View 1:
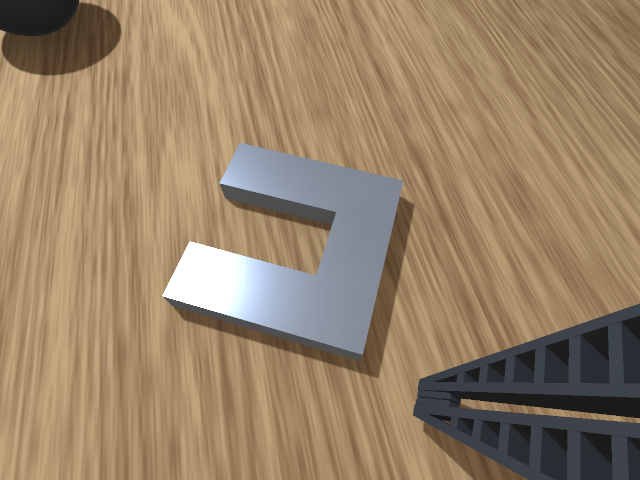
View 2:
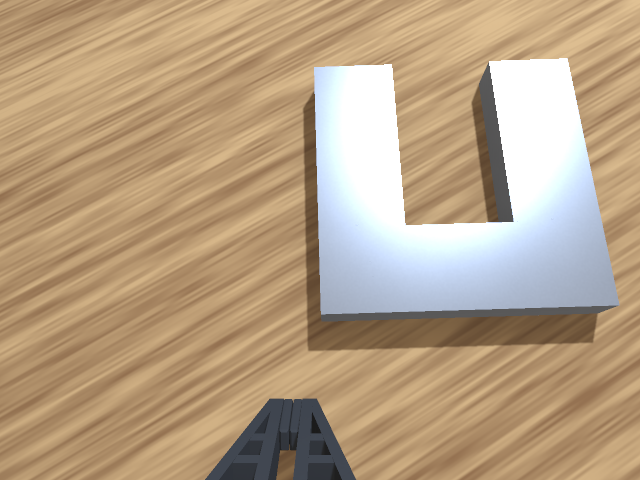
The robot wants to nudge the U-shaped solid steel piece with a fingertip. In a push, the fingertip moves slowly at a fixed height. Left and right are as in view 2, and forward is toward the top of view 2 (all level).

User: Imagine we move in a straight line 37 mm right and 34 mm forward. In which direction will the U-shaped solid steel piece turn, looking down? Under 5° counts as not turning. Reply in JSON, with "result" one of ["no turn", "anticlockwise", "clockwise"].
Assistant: {"result": "no turn"}

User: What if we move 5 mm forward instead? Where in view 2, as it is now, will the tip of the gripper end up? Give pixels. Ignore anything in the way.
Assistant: (293, 390)

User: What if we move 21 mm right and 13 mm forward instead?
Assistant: (367, 360)
